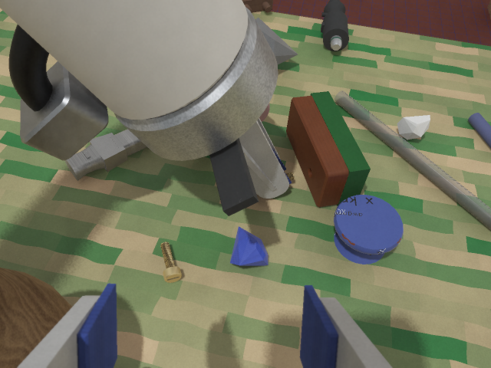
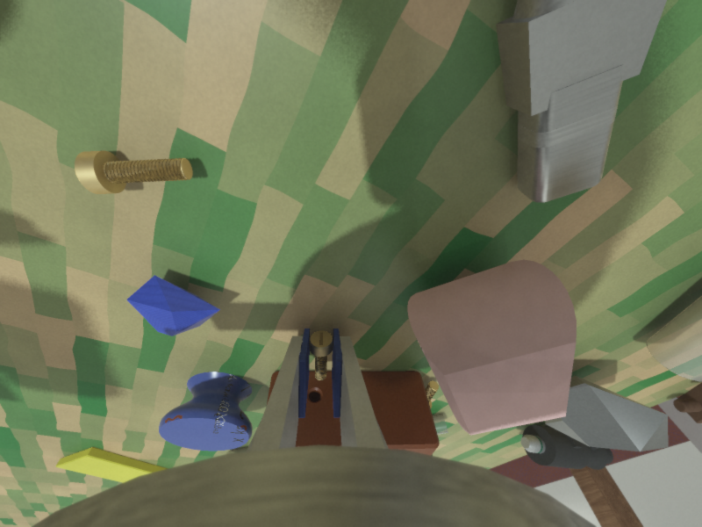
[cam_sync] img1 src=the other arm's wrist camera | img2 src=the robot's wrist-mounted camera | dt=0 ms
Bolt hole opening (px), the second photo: (314, 395)
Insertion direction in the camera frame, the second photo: [-0.06, 0.77, 0.63]
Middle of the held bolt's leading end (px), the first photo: (293, 175)
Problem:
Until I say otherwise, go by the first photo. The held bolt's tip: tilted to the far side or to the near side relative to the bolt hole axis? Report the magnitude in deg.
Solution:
Unclear from this view: probably between 16° to the near side and 16° to the far side. I'd look again from closer, or from another side.
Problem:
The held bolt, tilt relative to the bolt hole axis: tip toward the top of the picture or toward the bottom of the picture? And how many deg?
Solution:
Can't tell exactly from this view: probably between 11° up and 21° down. I'd look again from closer, or from another side.
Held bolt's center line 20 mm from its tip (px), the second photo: (321, 343)
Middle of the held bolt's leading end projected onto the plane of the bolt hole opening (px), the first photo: (307, 173)
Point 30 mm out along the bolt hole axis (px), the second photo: (314, 356)
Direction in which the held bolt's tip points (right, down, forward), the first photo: [0.97, -0.23, 0.09]
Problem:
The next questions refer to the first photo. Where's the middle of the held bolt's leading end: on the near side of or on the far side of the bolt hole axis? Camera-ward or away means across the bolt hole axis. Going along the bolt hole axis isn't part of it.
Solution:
Far side
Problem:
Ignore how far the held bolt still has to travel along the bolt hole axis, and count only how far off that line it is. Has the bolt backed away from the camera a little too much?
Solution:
Yes
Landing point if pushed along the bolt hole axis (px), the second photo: (320, 387)
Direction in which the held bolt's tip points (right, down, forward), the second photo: [-0.05, 0.84, 0.53]
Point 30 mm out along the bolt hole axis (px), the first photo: (264, 179)
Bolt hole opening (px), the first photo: (309, 172)
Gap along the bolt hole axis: 9.9 mm
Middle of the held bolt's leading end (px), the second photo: (320, 375)
